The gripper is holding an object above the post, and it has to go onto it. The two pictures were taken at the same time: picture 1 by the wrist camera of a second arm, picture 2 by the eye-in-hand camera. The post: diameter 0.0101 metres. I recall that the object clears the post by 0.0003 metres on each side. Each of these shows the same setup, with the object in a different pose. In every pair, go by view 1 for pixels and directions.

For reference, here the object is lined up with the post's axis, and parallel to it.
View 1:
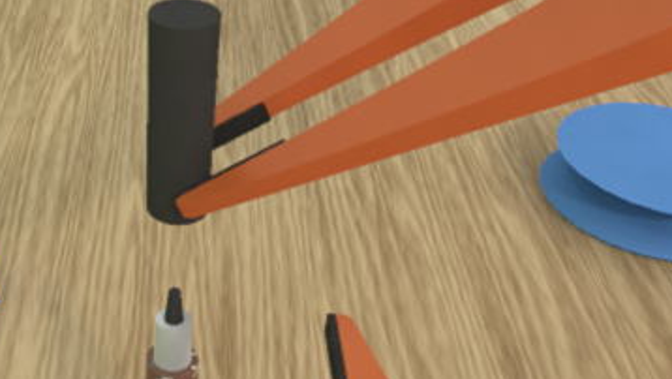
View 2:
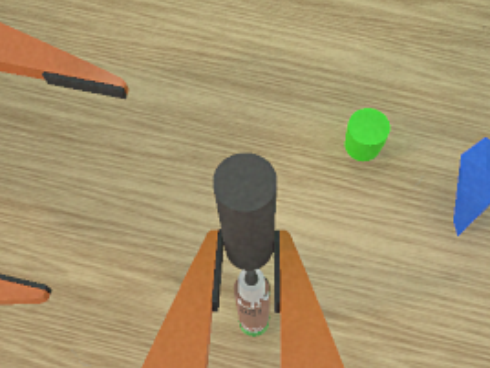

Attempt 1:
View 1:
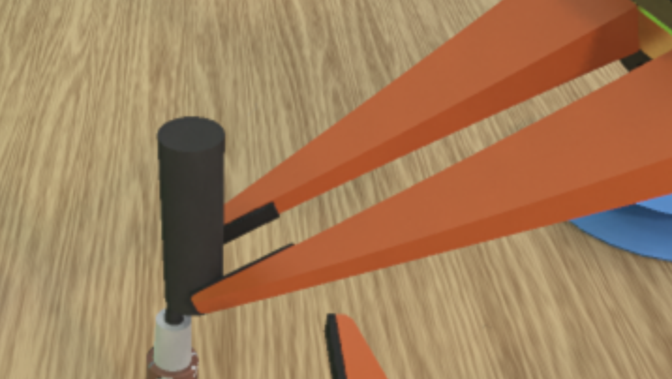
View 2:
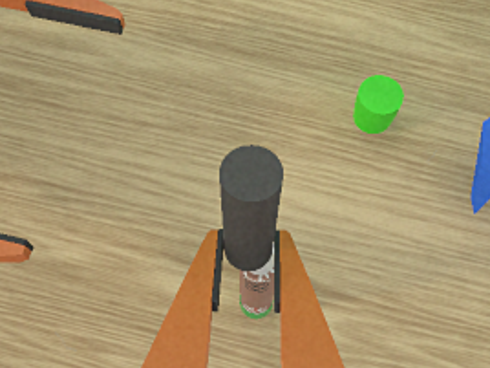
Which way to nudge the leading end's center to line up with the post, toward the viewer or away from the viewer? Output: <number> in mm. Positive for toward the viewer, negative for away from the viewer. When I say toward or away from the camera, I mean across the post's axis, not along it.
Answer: -2.6
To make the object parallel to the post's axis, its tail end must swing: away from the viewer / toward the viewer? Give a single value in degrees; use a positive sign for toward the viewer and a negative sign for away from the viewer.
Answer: 0
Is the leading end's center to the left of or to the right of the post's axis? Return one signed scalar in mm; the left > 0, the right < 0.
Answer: -4.7
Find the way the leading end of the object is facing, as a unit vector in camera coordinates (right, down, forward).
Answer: [0.03, 0.73, 0.68]
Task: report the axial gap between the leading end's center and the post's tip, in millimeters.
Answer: 0.5

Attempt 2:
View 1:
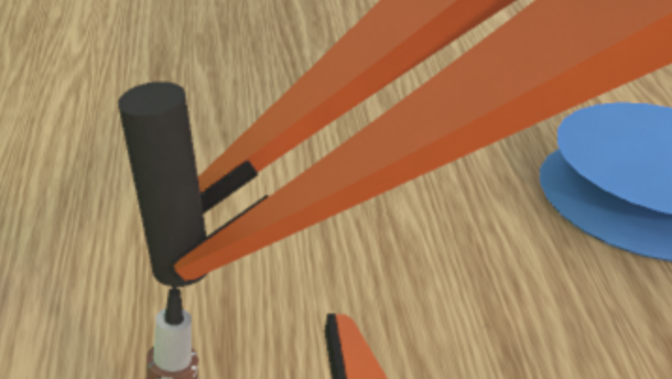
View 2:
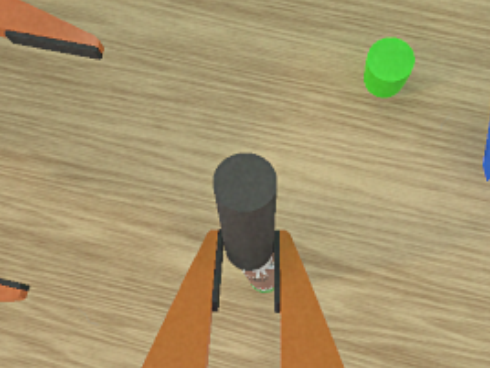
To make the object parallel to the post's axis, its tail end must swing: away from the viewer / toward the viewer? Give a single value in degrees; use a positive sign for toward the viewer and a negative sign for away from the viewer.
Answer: 1
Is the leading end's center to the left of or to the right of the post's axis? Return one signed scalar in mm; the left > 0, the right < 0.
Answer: -1.5
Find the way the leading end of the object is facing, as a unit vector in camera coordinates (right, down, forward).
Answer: [0.14, 0.73, 0.66]
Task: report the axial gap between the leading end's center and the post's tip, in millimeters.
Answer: 7.2

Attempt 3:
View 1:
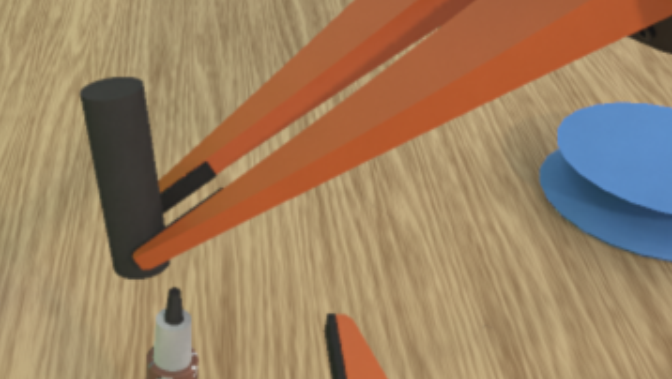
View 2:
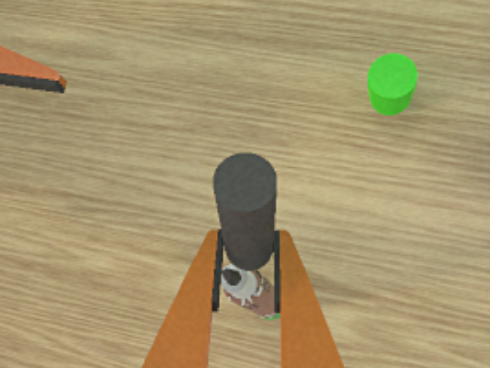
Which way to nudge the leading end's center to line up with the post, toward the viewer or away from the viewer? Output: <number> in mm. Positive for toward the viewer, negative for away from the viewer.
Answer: 5.9
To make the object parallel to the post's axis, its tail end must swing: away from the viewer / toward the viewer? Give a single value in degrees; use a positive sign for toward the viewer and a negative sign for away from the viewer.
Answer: 8
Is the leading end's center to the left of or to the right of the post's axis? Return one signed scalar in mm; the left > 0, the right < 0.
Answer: 8.3
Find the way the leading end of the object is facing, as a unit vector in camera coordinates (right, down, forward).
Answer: [0.12, 0.81, 0.57]
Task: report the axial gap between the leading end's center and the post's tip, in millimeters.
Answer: 3.4

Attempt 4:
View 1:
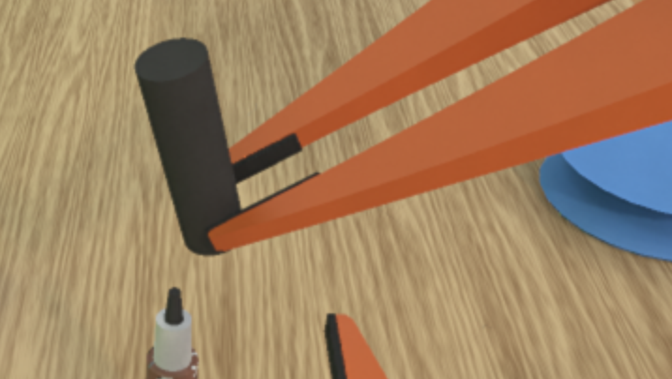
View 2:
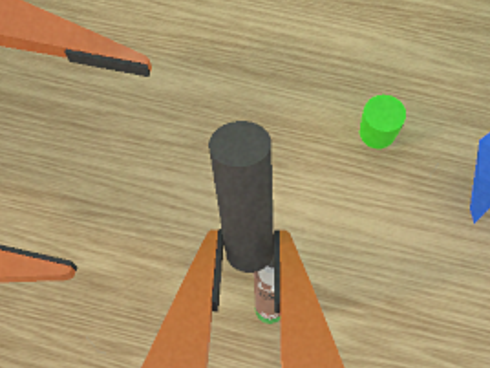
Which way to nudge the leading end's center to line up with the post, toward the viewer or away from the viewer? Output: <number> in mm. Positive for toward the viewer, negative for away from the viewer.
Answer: -5.1
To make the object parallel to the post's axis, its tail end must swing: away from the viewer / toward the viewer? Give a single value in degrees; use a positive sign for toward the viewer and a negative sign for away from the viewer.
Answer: -6
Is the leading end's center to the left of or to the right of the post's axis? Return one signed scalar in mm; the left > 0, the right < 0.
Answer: -8.7
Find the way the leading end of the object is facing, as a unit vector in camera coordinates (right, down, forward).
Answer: [0.21, 0.65, 0.73]
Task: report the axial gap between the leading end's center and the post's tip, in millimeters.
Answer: 21.9
